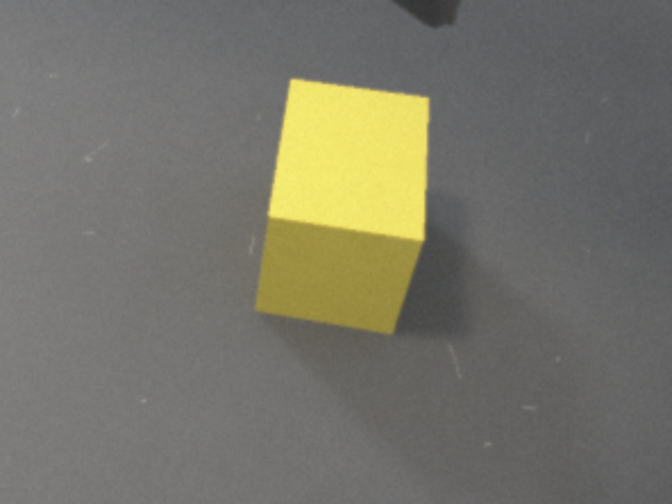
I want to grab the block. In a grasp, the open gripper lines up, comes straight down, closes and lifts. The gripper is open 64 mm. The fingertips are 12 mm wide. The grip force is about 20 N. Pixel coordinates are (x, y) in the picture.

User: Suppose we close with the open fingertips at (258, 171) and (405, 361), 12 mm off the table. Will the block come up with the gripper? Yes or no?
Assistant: No
